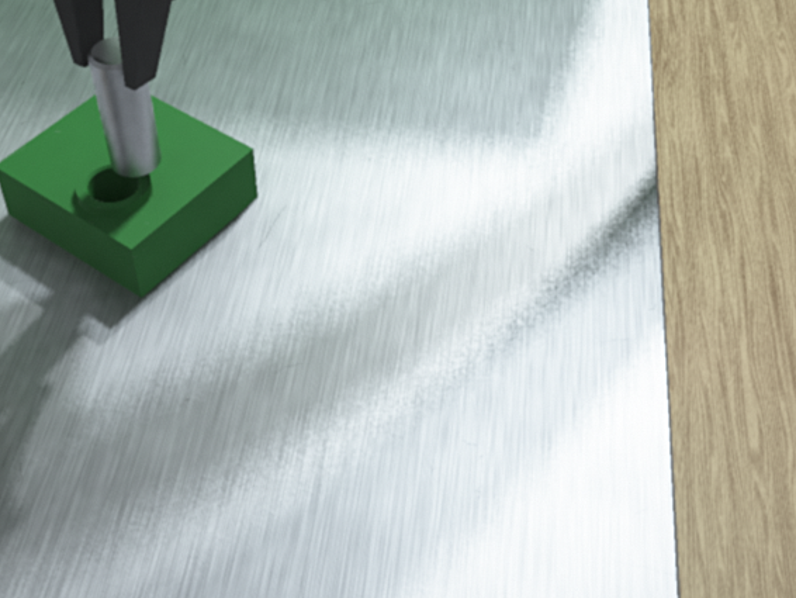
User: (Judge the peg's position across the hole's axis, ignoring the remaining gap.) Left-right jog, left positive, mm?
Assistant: 14.6 mm
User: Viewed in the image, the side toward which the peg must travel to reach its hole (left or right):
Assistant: Left
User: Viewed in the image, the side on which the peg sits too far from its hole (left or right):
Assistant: Right
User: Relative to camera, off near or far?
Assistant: Far
